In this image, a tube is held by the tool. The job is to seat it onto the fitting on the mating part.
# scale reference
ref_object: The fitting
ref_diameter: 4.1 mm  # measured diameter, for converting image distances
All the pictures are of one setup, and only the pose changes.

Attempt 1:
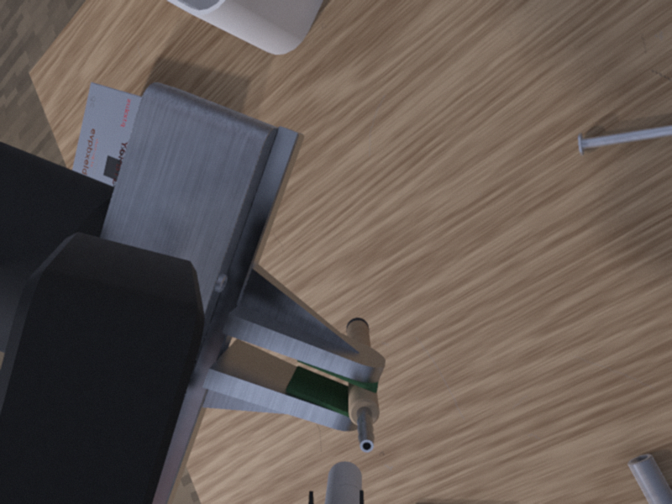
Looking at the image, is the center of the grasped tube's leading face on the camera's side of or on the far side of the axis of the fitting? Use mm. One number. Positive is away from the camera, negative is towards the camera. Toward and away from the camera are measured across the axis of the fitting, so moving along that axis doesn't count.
-1.1
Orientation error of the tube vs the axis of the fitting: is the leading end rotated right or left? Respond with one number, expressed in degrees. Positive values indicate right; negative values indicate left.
2
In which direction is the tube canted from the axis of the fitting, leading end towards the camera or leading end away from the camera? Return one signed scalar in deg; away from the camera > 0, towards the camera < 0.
6
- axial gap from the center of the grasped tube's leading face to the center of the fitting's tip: 13.9 mm

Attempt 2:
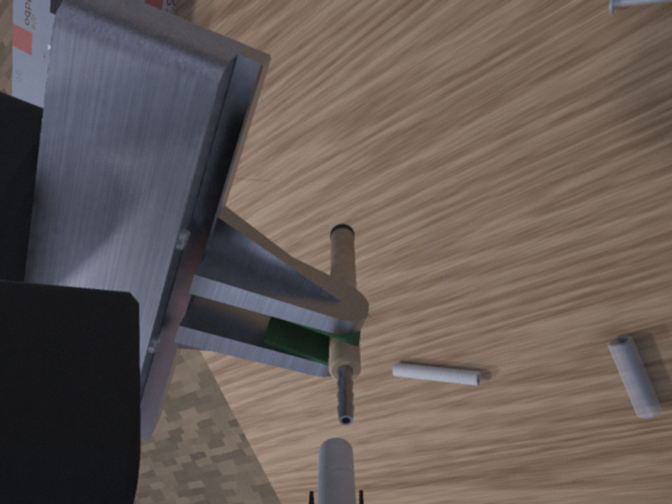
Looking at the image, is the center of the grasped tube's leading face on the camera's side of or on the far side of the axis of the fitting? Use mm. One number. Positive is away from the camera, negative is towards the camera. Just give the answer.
-2.4
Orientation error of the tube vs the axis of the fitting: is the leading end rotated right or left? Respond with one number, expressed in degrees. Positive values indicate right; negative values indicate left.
-1
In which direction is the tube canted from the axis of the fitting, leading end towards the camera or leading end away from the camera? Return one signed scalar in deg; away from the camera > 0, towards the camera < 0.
14
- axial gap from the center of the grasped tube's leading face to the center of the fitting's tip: 10.4 mm

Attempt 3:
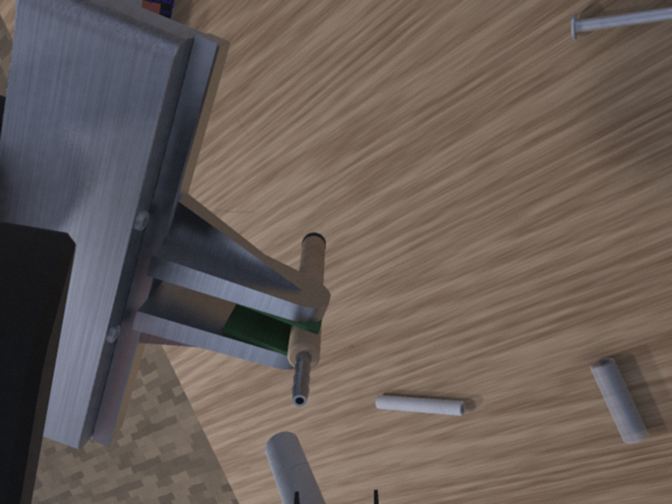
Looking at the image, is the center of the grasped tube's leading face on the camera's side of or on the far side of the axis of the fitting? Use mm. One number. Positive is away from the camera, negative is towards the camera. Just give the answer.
2.6
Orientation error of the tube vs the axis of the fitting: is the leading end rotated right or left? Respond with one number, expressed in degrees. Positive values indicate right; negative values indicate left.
-19
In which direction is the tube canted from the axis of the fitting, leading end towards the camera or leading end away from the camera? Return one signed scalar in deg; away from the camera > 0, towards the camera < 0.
4
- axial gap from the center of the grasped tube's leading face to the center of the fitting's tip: 11.1 mm
